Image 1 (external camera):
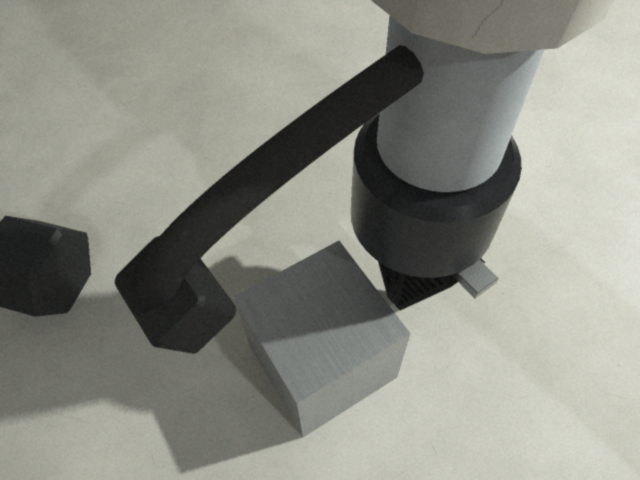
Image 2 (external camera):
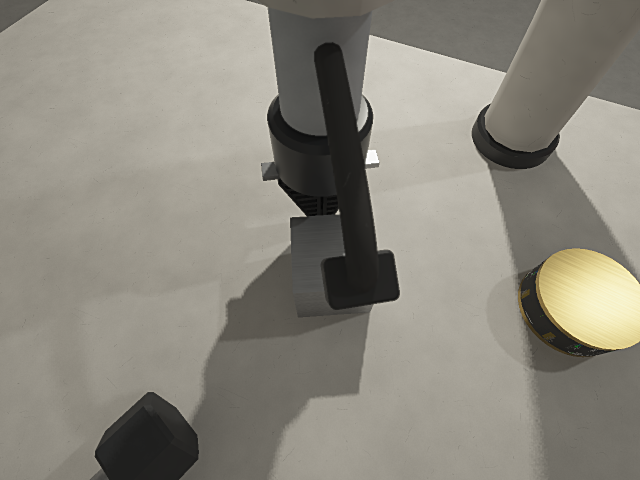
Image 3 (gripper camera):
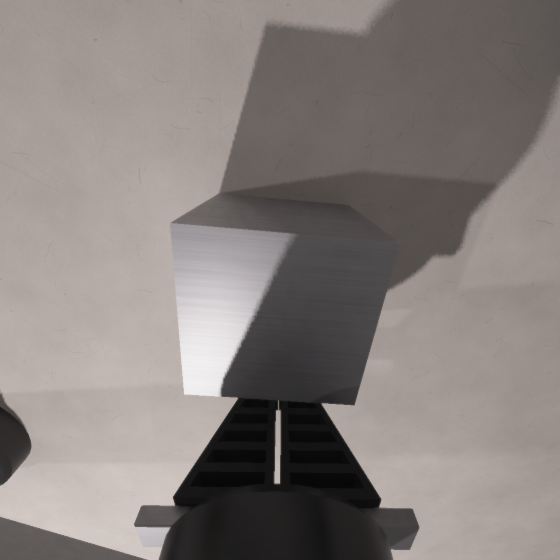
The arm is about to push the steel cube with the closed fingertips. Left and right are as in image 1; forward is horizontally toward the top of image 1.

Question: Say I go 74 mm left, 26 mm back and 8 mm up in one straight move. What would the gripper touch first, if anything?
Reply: The steel cube
